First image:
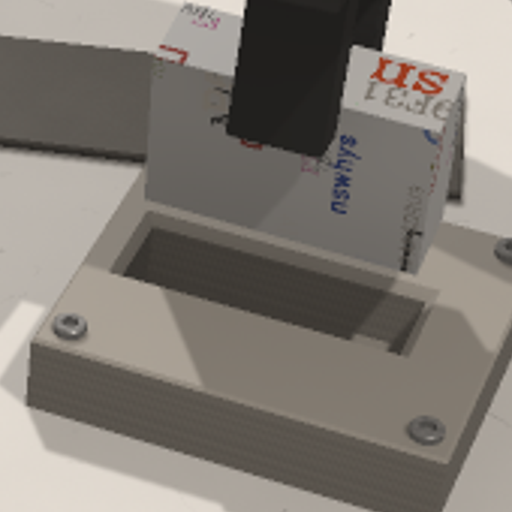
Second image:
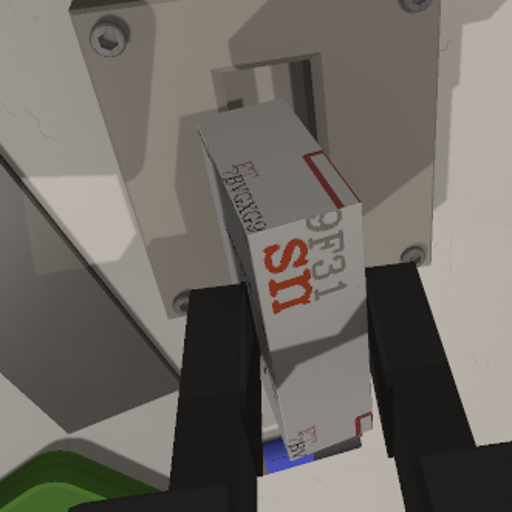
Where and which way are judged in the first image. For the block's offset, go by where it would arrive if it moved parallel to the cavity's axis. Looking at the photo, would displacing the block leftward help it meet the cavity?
Yes

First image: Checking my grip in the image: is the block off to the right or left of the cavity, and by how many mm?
Right, 1.4 mm

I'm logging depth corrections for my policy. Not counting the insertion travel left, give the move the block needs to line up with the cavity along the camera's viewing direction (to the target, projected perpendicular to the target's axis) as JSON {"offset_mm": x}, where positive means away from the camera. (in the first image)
{"offset_mm": -6.7}

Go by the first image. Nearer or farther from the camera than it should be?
farther

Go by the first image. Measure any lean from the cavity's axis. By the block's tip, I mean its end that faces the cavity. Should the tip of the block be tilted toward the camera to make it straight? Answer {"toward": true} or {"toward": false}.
{"toward": true}

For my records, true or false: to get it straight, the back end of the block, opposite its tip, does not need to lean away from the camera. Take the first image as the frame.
False
